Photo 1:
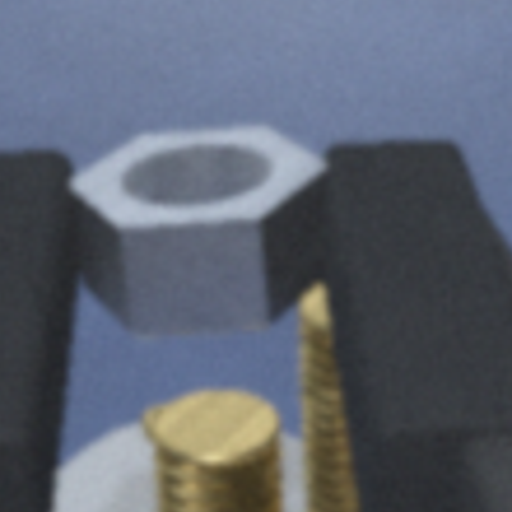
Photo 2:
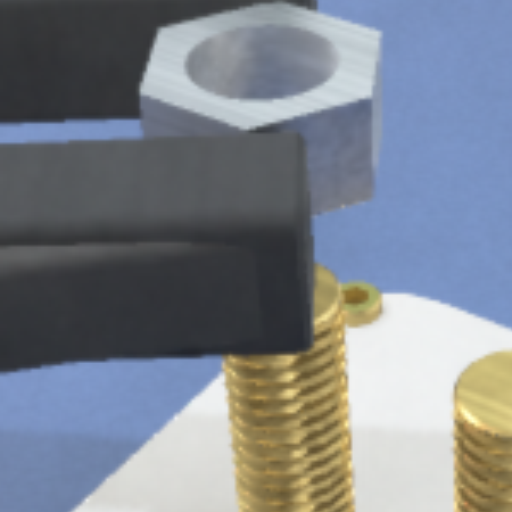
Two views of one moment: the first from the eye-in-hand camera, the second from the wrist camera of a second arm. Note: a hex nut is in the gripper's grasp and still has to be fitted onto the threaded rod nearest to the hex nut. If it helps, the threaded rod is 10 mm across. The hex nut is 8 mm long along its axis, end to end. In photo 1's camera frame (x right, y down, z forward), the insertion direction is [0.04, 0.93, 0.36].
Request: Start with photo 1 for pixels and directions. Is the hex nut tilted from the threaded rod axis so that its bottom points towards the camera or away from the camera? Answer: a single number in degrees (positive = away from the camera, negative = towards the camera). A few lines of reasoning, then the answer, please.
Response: Bottom at [209, 281]
10 mm back along its center line: [194, 154]
If it were straight, that would be at [202, 154]
The difference has a component of 0.8 px away from the camera
At about 5.64 px/mm, that's 0.8 / 5.64 = 0.1 mm
Its upper end leans asin(0.1 / 10) = 1° that way, so its bottom points towards the camera
=> -1
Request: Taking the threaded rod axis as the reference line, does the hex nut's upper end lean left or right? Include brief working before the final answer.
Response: Bottom at [209, 281]
10 mm back along its center line: [194, 154]
If it were straight, that would be at [202, 154]
The difference has a component of 8.2 px left
At about 14.27 px/mm, that's 8.2 / 14.27 = 0.6 mm
Its upper end leans asin(0.6 / 10) = 3° that way, so its bottom points right
=> left
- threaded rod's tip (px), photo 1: [216, 422]
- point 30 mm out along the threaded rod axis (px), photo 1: [197, 44]
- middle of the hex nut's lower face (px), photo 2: [268, 165]
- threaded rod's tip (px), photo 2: [279, 292]
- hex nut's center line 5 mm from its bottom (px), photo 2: [264, 105]
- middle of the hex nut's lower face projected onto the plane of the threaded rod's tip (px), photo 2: [278, 292]
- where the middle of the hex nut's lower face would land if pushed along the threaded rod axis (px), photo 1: [216, 422]
